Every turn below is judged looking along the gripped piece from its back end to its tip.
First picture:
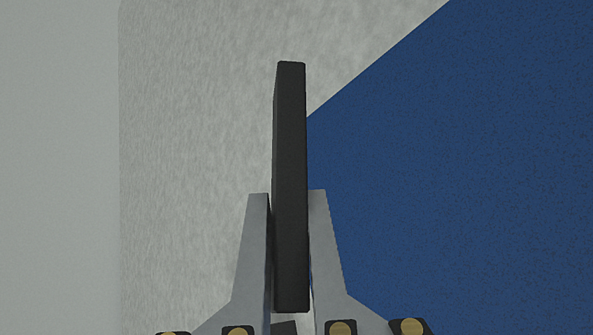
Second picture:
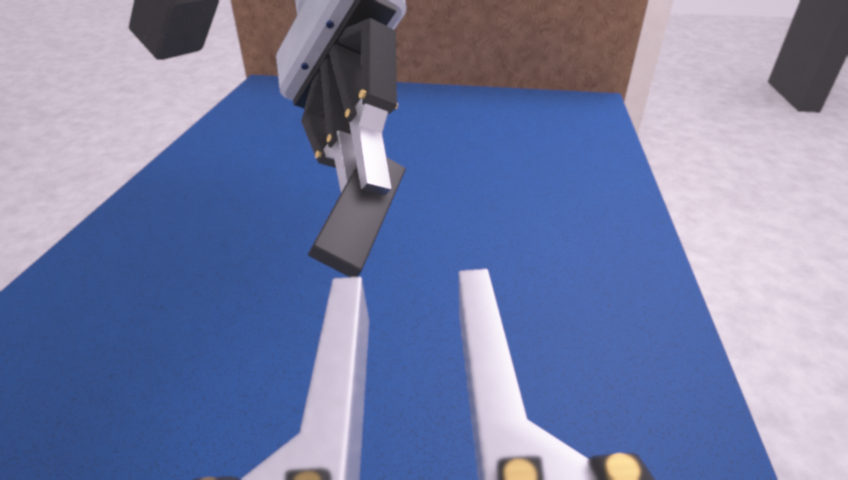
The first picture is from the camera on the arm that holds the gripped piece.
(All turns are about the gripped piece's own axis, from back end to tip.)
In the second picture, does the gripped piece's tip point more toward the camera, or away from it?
Toward
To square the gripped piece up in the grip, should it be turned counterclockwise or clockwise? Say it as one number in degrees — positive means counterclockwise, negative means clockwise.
9
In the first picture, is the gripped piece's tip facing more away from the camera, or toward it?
Away
